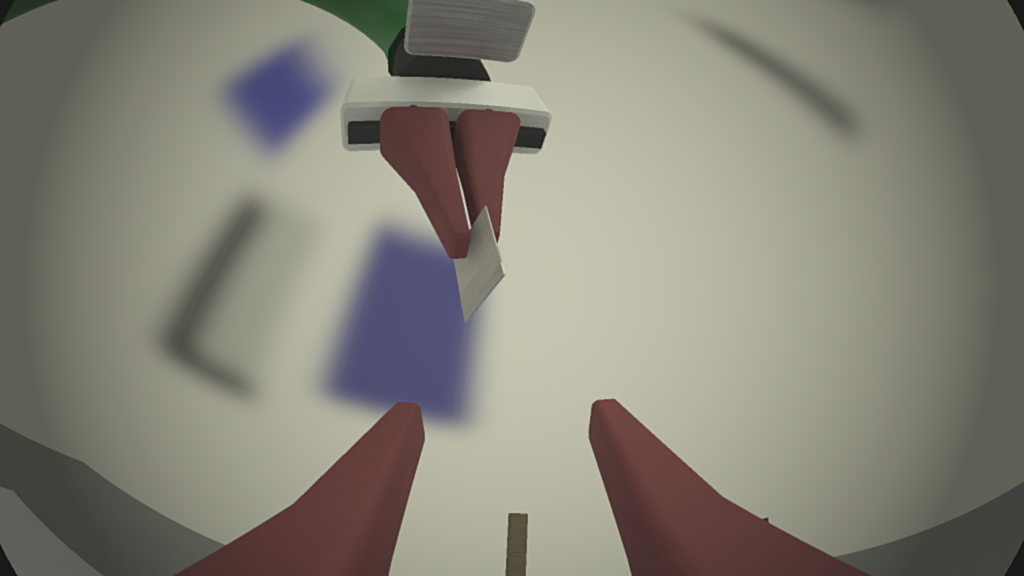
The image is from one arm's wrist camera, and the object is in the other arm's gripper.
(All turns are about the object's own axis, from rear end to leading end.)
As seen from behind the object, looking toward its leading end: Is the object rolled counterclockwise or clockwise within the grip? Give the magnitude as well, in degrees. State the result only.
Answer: Counterclockwise, 18°
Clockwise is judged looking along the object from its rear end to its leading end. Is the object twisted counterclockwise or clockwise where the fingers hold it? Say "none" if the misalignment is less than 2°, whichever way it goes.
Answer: Counterclockwise
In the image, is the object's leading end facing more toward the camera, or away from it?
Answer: Toward
